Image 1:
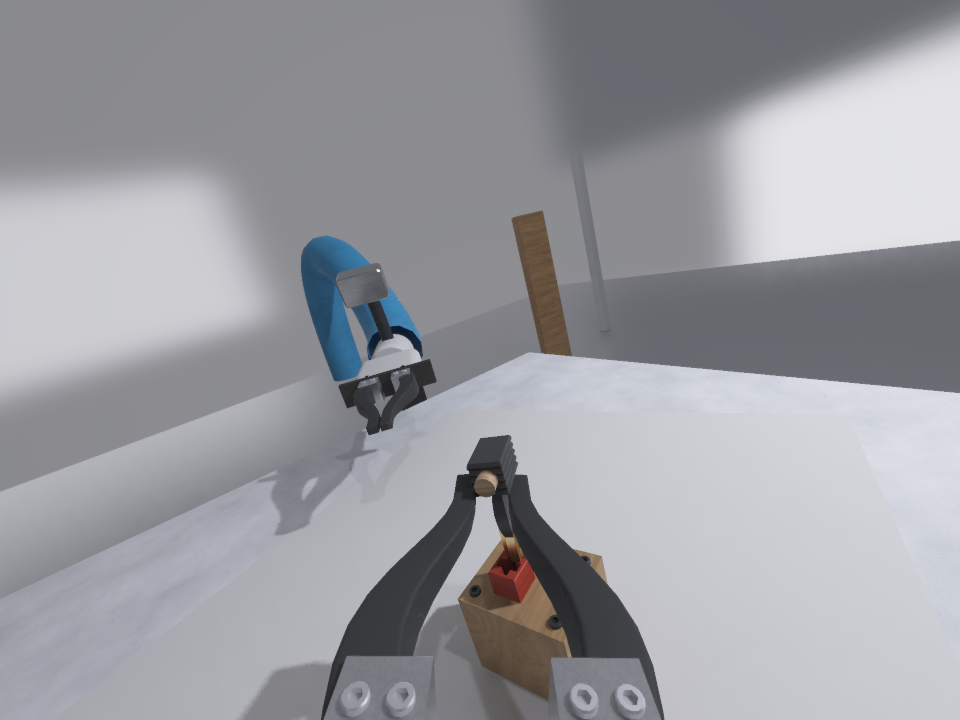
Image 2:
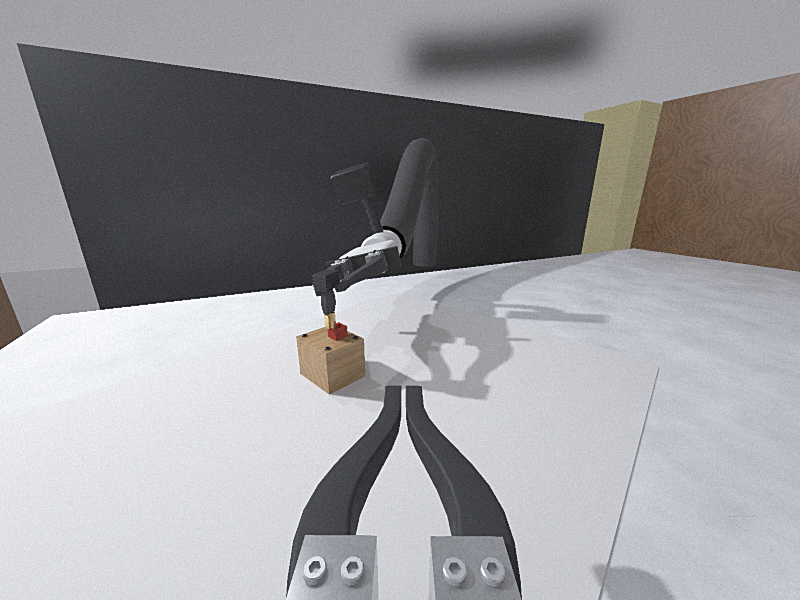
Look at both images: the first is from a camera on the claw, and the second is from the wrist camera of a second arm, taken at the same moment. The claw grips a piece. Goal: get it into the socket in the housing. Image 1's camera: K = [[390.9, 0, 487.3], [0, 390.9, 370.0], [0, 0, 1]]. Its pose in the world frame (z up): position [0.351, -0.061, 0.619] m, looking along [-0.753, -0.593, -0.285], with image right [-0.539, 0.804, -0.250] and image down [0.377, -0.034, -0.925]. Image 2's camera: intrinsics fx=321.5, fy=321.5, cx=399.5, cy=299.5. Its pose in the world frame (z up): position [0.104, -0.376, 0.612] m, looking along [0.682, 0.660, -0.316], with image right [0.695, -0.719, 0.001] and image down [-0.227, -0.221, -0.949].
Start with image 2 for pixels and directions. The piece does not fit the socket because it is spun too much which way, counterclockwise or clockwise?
counterclockwise
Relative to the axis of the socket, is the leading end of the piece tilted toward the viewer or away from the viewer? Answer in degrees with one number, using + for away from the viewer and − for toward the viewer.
0
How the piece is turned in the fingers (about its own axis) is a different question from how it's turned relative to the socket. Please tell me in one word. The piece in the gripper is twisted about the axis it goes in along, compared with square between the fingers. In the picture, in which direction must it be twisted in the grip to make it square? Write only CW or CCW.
CCW
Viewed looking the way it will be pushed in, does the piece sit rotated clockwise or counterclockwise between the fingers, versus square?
clockwise
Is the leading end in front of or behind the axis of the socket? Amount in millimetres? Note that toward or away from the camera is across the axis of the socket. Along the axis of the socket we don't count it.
In front, 2.6 mm
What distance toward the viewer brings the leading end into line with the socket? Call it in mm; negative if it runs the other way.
-2.6
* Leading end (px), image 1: (518, 553)
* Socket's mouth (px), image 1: (508, 564)
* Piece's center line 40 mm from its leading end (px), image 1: (495, 471)
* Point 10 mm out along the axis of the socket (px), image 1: (502, 544)
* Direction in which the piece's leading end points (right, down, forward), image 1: [0.24, 0.93, 0.28]
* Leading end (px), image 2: (330, 327)
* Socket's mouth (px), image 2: (337, 325)
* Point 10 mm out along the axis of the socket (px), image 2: (336, 315)
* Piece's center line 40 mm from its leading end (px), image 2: (327, 283)
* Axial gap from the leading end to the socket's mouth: 0.2 mm
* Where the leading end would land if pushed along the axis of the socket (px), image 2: (330, 327)
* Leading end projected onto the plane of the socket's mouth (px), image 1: (518, 553)
